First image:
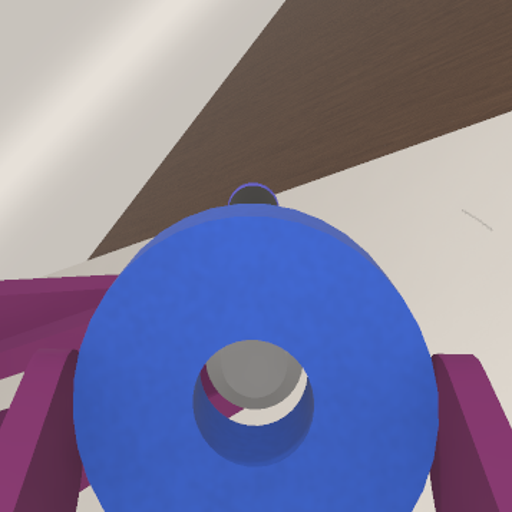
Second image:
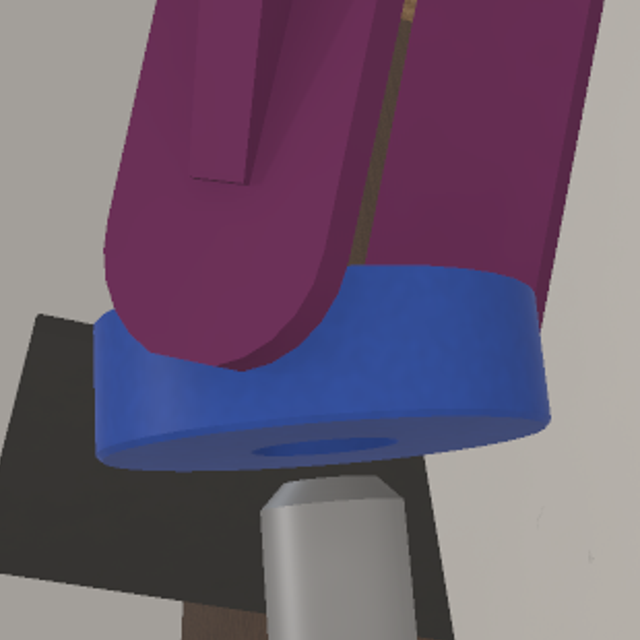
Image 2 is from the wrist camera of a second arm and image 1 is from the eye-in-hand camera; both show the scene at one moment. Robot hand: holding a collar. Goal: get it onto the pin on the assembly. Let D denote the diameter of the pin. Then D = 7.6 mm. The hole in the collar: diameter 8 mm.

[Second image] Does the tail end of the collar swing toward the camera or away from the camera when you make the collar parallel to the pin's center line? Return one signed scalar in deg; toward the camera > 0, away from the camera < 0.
0
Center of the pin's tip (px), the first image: (254, 363)
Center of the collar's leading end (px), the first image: (253, 368)
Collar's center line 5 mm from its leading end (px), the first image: (253, 392)
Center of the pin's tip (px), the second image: (330, 480)
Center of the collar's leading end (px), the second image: (325, 447)
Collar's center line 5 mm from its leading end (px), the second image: (318, 354)
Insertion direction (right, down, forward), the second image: [0.08, 0.95, -0.30]
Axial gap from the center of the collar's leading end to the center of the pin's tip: 1.8 mm
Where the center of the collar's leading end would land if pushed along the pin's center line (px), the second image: (327, 480)
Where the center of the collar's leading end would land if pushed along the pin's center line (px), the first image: (253, 361)
